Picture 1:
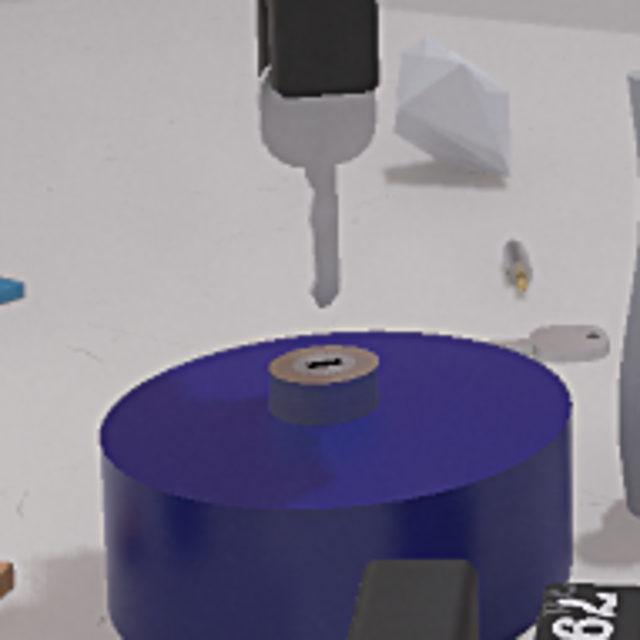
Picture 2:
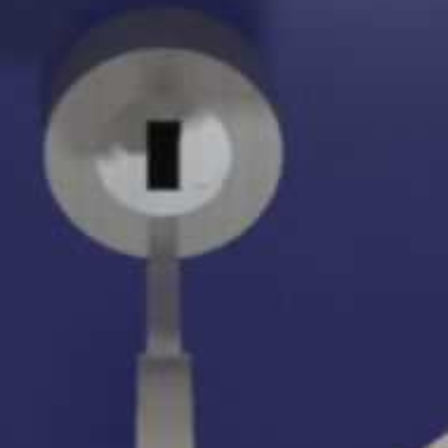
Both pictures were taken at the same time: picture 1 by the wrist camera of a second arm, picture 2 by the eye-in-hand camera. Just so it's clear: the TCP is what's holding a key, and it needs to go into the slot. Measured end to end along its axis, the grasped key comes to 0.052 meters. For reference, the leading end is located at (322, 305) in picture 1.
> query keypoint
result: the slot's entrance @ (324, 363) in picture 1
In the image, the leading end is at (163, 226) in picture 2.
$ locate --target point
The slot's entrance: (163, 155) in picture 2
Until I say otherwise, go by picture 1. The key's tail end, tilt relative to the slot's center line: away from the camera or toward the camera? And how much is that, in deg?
0°
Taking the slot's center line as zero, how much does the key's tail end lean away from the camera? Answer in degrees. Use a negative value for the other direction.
0
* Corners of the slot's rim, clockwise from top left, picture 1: (304, 363), (340, 358), (344, 364), (308, 369)
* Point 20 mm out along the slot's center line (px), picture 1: (321, 269)
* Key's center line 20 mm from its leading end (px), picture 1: (320, 210)
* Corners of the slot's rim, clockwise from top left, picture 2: (145, 120), (181, 120), (180, 190), (145, 190)
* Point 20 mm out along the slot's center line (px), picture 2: (163, 275)
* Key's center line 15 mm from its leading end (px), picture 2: (163, 326)
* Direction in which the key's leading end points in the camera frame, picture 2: [0.00, -0.34, 0.94]
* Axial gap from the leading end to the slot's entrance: 12.4 mm
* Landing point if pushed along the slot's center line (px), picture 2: (163, 155)
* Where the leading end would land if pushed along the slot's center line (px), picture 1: (324, 363)
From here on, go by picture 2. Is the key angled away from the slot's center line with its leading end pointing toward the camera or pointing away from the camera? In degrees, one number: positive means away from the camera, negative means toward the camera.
0
